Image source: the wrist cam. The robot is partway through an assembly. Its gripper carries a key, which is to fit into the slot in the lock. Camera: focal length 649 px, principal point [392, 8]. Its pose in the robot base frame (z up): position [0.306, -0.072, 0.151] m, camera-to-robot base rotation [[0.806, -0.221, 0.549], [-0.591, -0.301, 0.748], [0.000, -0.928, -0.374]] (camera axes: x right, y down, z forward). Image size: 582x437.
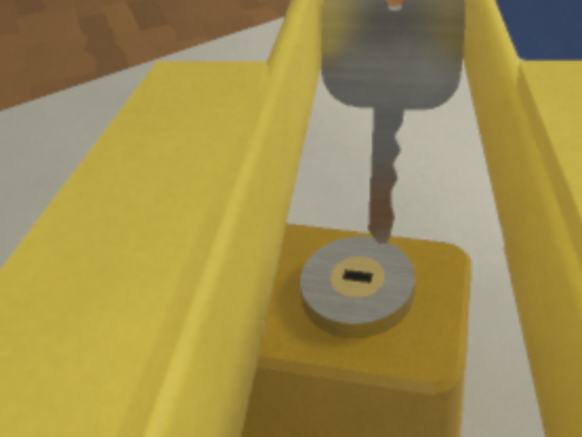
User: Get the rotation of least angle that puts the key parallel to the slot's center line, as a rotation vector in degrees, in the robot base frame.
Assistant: [6, -8, 0]

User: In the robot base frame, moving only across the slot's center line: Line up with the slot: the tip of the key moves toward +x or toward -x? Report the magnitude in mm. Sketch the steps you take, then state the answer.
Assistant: Move to the right ≈ -5.6 mm, along [0.83, -0.55, 0.00]
Move further from the camera ≈ 6.2 mm, along [0.55, 0.83, 0.00]
x: -5.6 × 0.83 + 6.2 × 0.55 = -1.2 mm
Answer: 1.2 mm -x

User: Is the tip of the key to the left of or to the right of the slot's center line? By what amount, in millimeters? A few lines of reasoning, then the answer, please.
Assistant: Tip at [382, 240], slot at [357, 276]
Gap along the axis ≈ 15.7 mm
Pushed straight in, it lands at [383, 296]
Its miss has a component of 25.0 px to the right
Scale that way ≈ 4.46 px/mm
Offset = 25.0 / 4.46 = 5.6 mm
Answer: 5.6 mm right

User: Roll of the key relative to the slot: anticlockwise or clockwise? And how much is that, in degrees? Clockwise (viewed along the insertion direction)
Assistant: 10° anticlockwise

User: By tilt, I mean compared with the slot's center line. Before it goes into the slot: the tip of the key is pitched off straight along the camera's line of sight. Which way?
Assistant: Toward the lens

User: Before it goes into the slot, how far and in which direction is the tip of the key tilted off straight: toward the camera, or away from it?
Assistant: 10° toward the camera

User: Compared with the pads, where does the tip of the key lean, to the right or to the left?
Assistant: Left

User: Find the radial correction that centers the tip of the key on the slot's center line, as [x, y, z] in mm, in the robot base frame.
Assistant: [-1.2, 8.2, 0.0]

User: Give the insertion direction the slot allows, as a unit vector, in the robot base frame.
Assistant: [0.00, 0.00, -1.00]

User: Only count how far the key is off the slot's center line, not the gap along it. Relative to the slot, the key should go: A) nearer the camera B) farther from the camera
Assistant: B

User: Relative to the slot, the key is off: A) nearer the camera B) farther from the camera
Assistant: A

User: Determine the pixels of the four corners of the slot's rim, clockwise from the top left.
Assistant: [344, 269], [373, 273], [370, 283], [341, 279]

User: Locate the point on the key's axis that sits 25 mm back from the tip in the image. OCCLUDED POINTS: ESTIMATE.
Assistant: [388, 128]

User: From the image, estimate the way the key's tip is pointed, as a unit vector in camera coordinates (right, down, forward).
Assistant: [-0.05, 0.98, 0.21]

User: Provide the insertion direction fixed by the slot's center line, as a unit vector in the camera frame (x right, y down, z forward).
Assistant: [0.00, 0.93, 0.37]

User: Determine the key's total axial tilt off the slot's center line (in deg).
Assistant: 10
